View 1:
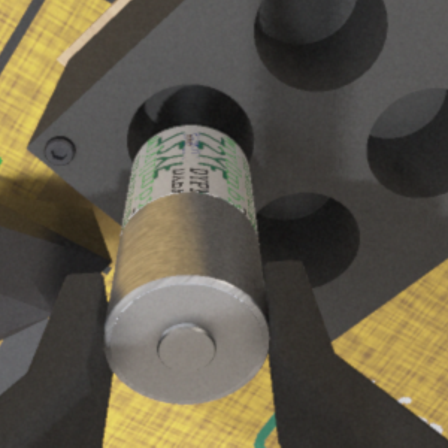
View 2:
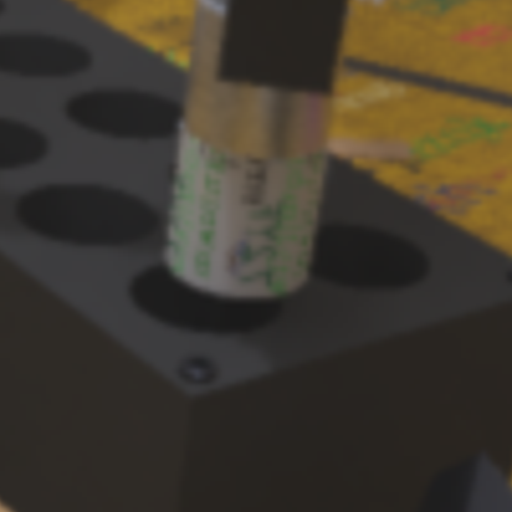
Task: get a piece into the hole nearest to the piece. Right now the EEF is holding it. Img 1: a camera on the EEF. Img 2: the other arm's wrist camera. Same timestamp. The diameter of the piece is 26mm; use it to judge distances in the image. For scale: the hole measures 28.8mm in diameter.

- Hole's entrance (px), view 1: [190, 142]
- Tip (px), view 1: [191, 177]
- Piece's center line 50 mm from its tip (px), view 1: [186, 344]
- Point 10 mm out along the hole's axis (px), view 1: [190, 164]
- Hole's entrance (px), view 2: [205, 296]
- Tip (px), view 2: [236, 265]
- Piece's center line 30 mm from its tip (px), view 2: [258, 111]
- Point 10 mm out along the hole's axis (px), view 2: [212, 247]
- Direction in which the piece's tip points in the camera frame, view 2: [-0.10, 0.82, 0.57]
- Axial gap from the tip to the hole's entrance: 7.1 mm
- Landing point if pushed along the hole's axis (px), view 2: [231, 300]
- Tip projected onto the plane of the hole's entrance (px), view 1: [191, 161]
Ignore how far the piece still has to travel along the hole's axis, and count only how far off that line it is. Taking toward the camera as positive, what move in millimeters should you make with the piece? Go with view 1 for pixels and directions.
4.9 mm
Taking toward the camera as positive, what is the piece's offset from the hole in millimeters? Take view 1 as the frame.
-4.9 mm
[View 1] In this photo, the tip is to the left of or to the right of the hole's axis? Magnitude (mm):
Right, 0.3 mm
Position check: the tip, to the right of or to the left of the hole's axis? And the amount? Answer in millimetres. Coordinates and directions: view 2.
Right, 4.9 mm
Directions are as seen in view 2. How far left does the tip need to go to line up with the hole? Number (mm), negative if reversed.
+4.9
